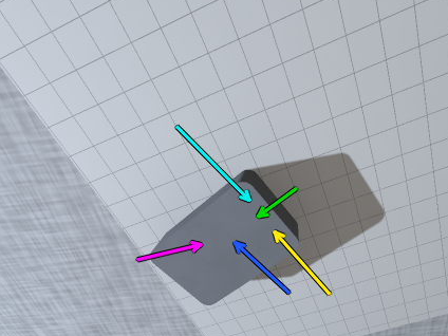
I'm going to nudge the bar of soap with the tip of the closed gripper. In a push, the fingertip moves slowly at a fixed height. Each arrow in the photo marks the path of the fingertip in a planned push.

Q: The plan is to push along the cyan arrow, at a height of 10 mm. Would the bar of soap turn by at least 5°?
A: Yes
